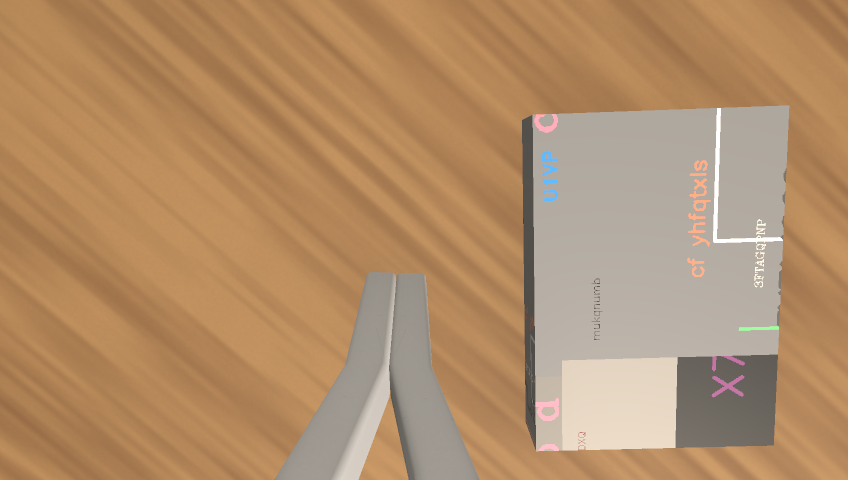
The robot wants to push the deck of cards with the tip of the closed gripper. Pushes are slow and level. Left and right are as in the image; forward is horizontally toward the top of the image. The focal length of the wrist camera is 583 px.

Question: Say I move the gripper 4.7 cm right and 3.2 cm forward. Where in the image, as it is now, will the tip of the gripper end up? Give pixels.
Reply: [588, 164]

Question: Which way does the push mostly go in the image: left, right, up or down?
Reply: right

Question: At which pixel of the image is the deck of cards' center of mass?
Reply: [644, 278]

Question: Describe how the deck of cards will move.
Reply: It slides, and turns clockwise by about 25° (seen from above).

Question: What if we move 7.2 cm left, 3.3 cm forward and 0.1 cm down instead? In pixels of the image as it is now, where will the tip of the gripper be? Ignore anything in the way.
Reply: [108, 160]

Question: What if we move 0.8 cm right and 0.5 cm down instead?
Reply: [427, 286]

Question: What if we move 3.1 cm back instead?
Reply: [399, 409]

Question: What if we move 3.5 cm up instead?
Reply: [385, 333]

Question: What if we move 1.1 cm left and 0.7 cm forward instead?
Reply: [353, 263]
